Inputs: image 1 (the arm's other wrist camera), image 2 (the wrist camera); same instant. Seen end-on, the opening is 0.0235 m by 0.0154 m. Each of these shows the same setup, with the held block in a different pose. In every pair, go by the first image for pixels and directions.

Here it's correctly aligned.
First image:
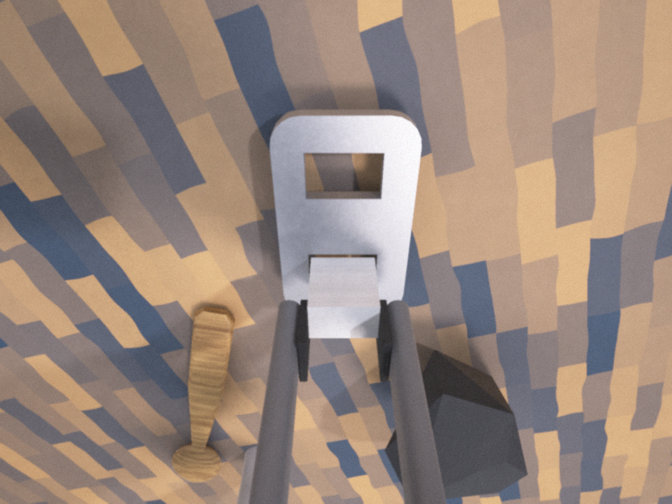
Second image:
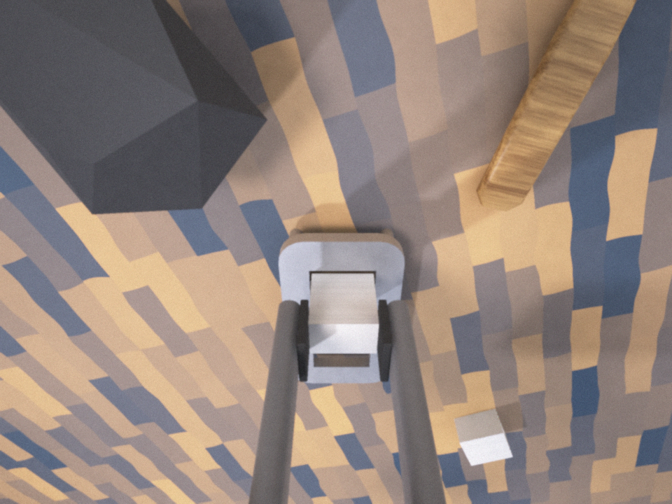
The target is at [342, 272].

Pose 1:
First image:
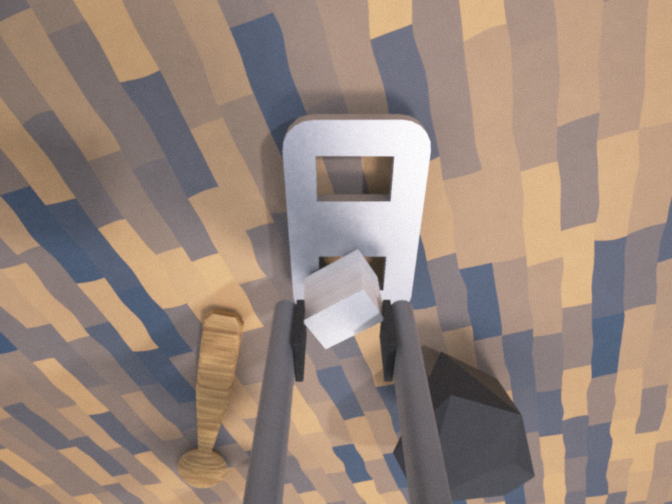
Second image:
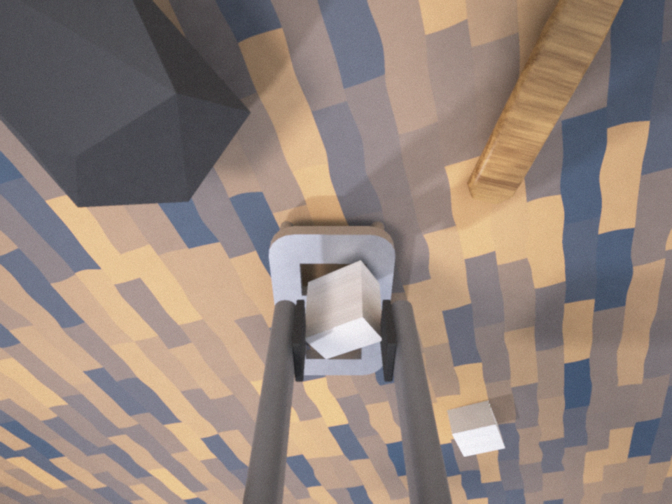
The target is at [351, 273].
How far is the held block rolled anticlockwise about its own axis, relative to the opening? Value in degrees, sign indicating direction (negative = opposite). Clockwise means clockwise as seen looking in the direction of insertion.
32
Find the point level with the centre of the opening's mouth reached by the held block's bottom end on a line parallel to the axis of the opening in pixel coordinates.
[341, 274]

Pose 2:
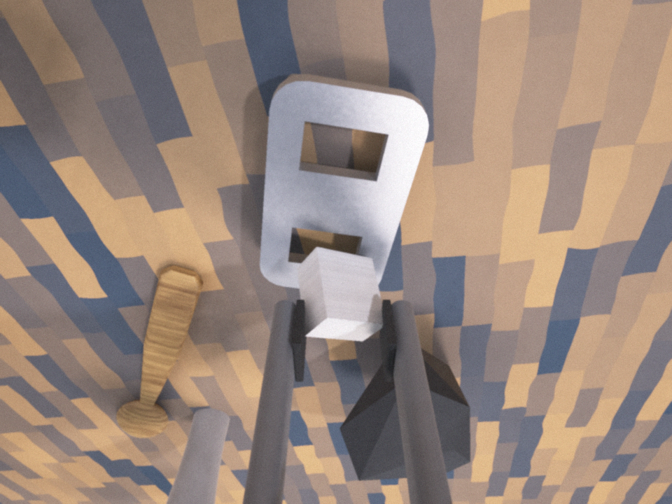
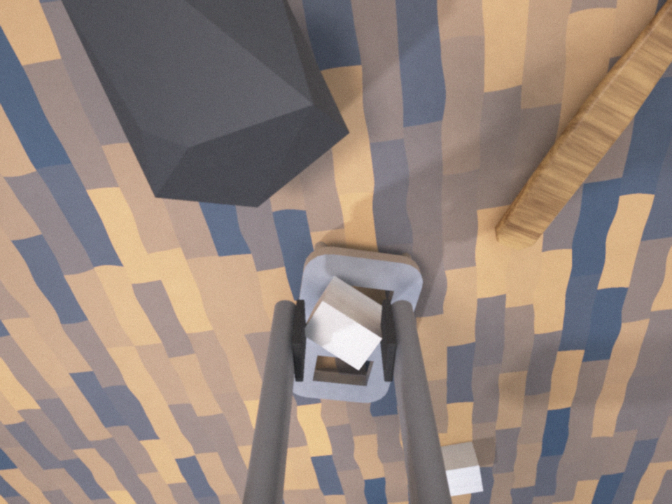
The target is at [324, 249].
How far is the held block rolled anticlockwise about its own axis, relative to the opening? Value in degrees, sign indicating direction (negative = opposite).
-21
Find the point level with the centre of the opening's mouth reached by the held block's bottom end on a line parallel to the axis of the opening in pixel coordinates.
[334, 254]

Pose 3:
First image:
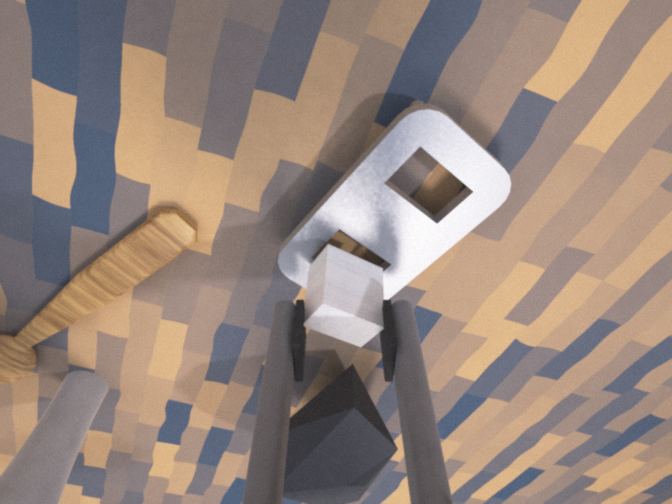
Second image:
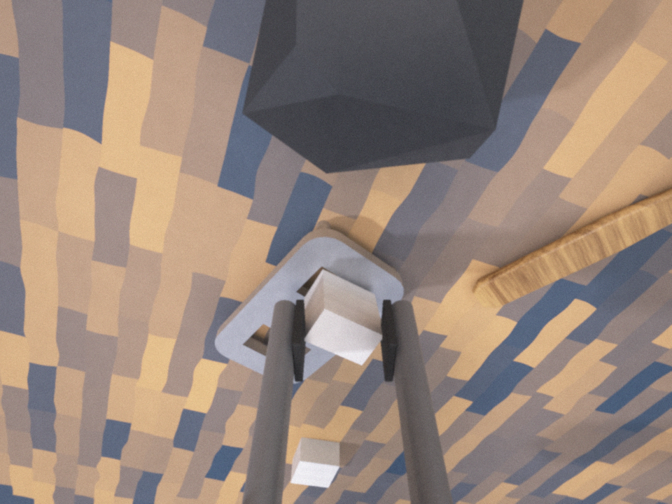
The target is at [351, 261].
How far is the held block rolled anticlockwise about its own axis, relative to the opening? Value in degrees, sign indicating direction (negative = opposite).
9
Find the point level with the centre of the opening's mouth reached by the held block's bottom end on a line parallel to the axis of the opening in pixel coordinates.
[345, 264]

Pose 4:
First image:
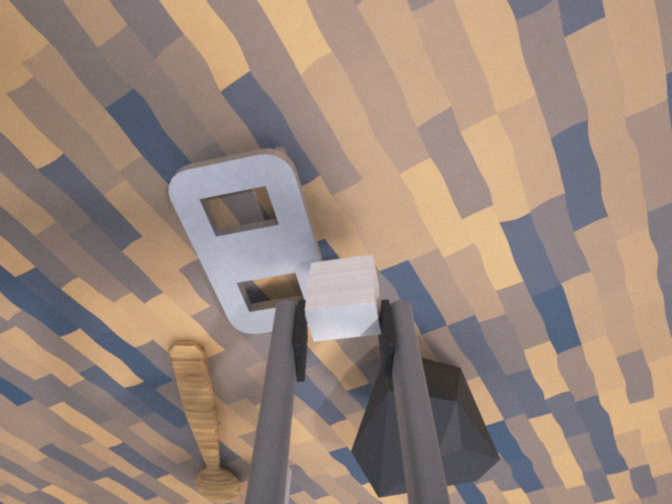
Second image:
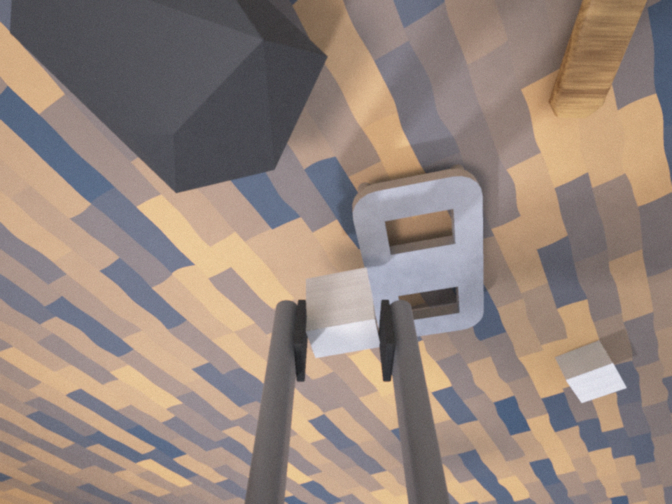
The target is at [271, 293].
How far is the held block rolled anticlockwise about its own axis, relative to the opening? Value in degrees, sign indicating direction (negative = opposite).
-1
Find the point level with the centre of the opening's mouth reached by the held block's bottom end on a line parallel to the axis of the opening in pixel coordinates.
[345, 258]
